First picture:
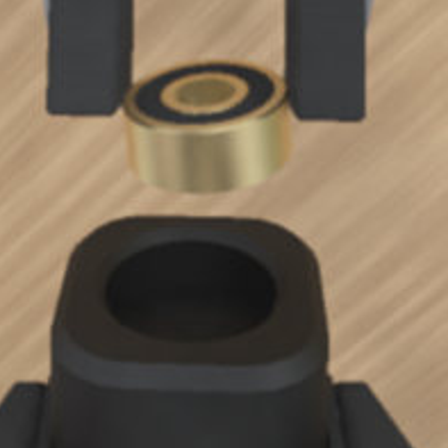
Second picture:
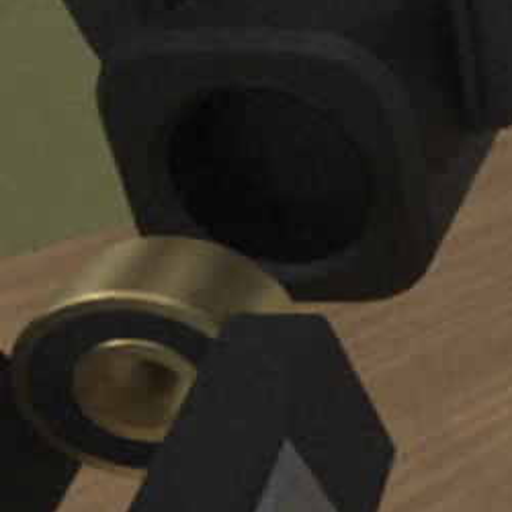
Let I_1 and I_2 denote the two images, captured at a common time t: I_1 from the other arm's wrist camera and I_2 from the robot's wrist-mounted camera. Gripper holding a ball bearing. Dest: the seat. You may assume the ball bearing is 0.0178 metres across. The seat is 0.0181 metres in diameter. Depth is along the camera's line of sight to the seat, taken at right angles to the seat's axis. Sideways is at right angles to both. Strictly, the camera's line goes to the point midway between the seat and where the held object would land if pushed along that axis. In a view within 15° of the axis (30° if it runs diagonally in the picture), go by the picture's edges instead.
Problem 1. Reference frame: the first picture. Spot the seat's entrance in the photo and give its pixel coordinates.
[190, 279]
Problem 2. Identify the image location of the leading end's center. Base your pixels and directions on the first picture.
[210, 150]
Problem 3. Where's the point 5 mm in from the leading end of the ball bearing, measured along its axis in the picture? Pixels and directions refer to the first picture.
[206, 106]
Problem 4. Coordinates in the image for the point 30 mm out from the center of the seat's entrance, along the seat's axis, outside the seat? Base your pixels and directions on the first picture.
[192, 5]
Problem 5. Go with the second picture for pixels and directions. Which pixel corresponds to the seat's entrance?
[264, 188]
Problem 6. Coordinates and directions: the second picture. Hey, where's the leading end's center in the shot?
[184, 330]
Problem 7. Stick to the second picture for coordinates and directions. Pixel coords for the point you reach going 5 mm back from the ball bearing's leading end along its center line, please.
[152, 376]
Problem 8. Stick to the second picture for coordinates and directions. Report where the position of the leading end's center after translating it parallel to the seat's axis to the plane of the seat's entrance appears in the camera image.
[258, 240]
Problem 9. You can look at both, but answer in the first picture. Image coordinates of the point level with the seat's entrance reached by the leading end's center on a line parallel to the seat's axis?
[209, 249]
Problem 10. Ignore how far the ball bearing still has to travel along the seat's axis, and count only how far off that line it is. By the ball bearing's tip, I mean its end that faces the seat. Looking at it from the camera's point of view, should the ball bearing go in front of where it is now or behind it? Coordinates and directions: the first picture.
front
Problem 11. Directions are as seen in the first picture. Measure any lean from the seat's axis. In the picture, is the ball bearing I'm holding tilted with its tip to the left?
No
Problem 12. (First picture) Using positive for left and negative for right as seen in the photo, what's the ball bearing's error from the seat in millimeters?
-2 mm
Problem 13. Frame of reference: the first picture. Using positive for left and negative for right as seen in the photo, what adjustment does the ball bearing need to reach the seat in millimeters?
+2 mm
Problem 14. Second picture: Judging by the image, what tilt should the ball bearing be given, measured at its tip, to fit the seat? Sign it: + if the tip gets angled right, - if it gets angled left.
4°
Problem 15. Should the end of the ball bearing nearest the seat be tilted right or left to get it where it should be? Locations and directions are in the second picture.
right
